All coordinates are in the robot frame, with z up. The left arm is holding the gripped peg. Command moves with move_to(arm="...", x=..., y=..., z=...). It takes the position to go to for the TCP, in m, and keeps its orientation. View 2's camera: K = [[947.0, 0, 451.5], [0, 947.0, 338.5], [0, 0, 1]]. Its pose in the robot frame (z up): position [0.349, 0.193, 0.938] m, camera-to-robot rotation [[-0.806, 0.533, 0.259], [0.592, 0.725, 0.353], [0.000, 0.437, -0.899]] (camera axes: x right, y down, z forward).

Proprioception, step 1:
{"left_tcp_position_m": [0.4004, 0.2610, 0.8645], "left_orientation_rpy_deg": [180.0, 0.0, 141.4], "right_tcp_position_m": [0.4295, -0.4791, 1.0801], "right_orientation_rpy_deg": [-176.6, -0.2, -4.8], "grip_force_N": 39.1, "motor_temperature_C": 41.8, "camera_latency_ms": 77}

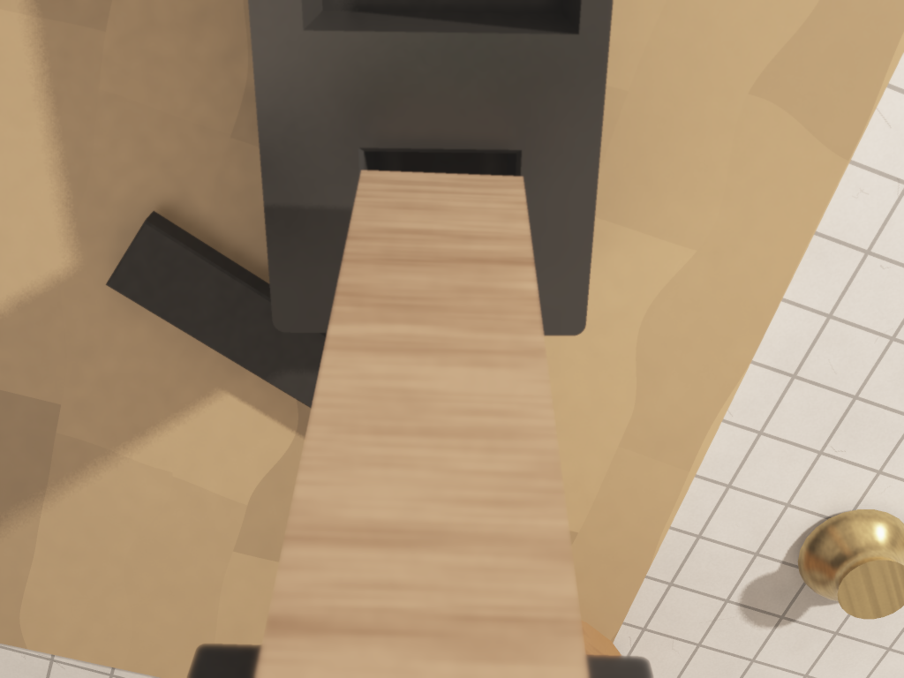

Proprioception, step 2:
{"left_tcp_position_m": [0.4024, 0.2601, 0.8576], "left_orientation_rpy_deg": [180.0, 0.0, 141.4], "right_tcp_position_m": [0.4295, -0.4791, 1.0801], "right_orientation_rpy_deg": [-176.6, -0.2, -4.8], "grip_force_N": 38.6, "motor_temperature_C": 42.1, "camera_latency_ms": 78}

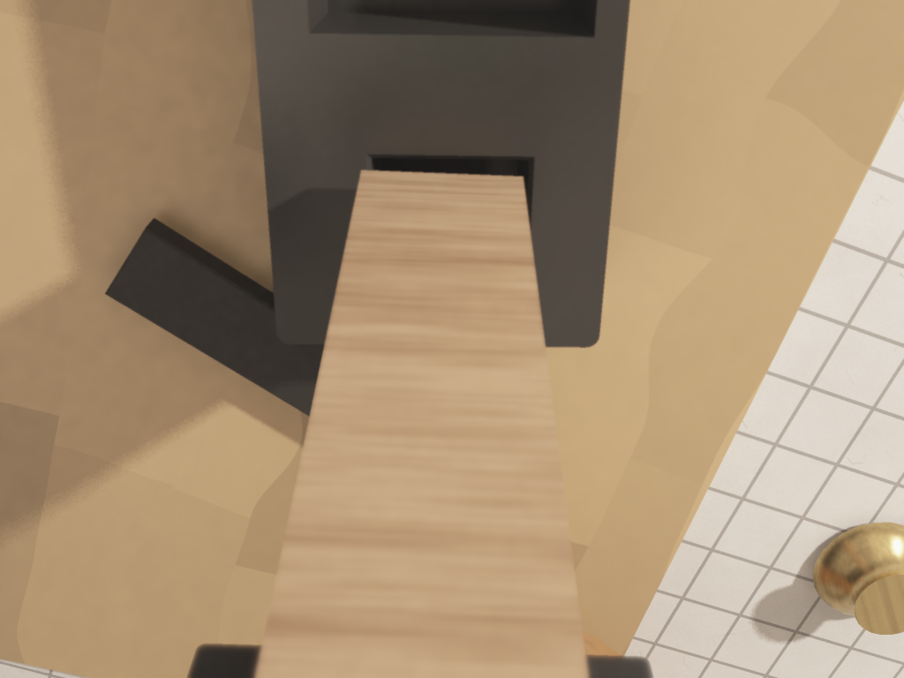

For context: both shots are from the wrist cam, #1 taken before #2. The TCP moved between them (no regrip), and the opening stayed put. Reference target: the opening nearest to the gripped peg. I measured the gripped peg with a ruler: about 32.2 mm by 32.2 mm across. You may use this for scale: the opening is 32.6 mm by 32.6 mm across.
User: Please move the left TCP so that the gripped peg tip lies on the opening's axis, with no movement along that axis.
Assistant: move_to(arm="left", x=0.4007, y=0.2611, z=0.8576)
